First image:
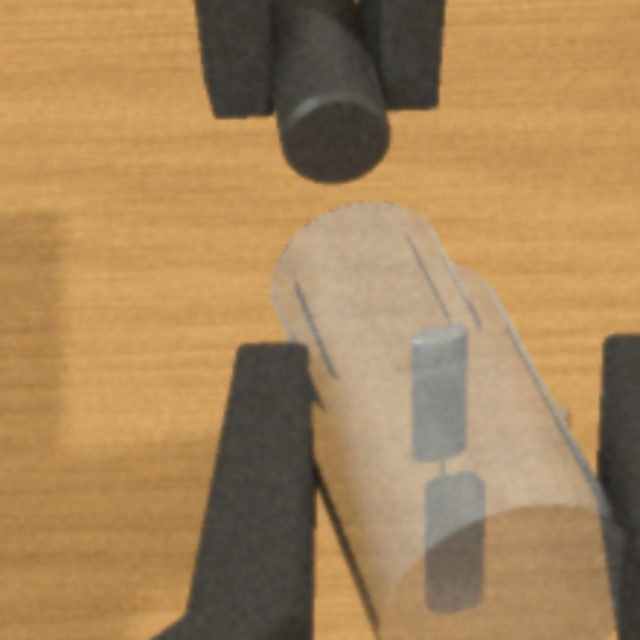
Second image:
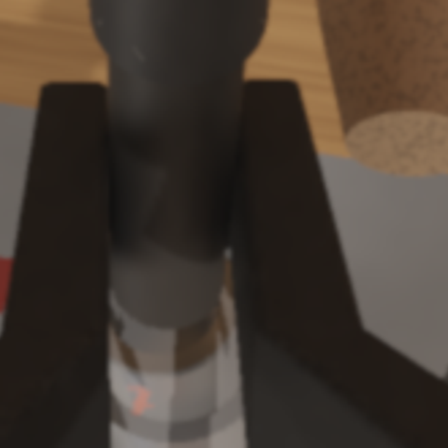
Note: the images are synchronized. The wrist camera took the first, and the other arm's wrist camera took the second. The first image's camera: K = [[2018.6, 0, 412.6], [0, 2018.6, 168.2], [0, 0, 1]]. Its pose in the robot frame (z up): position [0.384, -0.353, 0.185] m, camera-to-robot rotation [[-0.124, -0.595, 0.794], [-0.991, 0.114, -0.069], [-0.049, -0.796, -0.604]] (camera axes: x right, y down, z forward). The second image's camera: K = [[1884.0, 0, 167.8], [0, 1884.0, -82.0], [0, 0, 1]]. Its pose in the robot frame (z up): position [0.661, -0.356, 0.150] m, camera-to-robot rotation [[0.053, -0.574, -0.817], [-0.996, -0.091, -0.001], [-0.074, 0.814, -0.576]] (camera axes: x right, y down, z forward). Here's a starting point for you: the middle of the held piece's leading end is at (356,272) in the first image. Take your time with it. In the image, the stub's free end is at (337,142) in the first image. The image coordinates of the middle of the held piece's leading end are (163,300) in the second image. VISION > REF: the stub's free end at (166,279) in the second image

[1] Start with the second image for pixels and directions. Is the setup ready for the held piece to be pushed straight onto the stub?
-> No. Swing the held piece's tail end 8 deg left, pivoting on its leading end. Shift the held piece 4.1 mm towards the camera. Then slide it straight on.
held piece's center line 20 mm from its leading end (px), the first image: (432,438)
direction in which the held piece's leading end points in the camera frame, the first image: [-0.30, -0.55, 0.78]
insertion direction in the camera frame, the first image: [-0.16, -0.56, 0.81]
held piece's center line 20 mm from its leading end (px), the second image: (188,390)
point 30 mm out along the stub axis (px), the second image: (160,423)
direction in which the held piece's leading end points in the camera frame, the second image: [-0.12, -0.59, -0.80]
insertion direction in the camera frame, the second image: [0.02, -0.60, -0.80]
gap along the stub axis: 12.4 mm
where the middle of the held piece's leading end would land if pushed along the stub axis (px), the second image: (165,234)
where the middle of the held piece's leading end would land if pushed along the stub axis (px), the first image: (336,183)
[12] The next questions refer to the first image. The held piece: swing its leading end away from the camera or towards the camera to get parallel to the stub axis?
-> away
